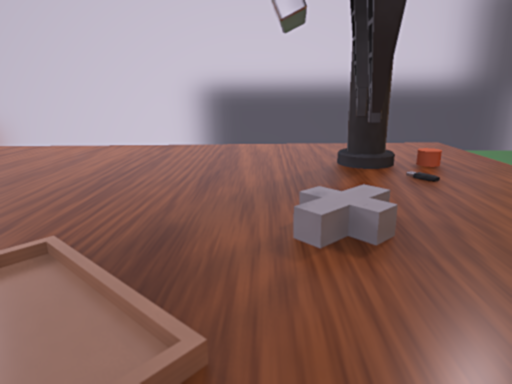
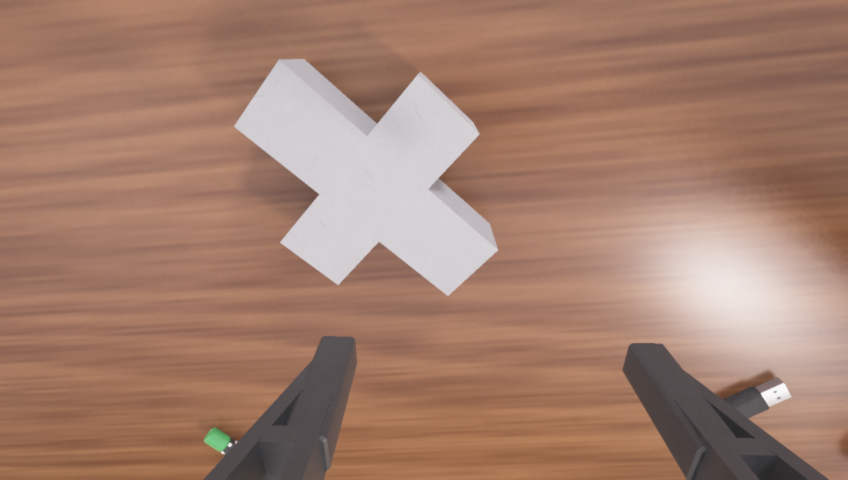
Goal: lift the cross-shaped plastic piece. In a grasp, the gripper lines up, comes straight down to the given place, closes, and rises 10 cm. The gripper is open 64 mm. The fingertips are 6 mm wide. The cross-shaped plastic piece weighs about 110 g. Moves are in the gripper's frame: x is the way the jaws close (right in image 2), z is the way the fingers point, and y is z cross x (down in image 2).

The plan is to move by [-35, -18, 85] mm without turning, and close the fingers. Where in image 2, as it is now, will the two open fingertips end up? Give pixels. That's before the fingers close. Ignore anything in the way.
[305, 179] and [460, 181]

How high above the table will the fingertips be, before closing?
7 mm

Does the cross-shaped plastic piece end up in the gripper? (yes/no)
yes

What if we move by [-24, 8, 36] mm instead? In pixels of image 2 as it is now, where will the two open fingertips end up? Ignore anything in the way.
[304, 295] and [499, 299]

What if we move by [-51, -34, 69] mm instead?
[244, 148] and [420, 150]
